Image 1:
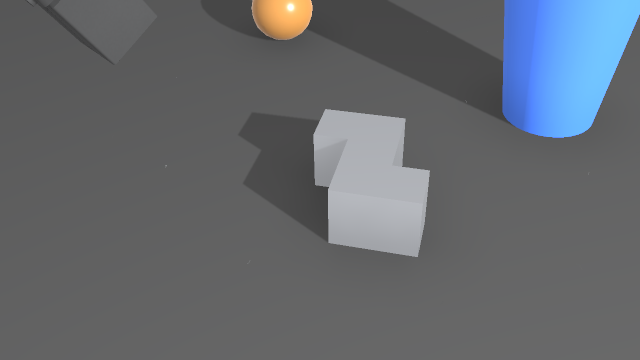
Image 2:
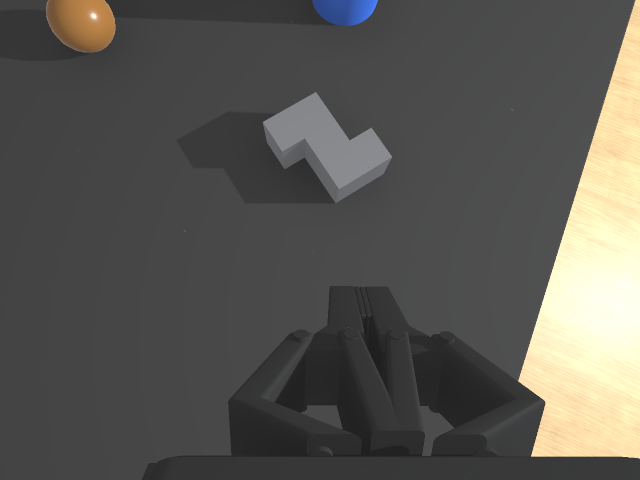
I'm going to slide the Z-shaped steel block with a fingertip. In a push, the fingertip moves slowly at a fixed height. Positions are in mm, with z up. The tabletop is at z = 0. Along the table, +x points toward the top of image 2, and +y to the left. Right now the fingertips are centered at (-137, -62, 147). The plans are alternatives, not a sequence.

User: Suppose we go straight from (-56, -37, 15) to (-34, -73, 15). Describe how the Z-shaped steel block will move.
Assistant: It slides, and turns counterclockwise by about 30° (seen from above).

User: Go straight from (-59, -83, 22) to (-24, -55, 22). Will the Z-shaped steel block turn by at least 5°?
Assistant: Yes.

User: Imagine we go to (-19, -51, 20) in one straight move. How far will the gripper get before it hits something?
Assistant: About 147 mm

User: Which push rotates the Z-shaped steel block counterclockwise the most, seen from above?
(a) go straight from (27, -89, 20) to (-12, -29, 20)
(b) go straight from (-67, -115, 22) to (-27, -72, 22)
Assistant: (a)

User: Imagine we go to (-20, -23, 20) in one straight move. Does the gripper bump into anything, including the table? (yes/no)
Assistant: yes
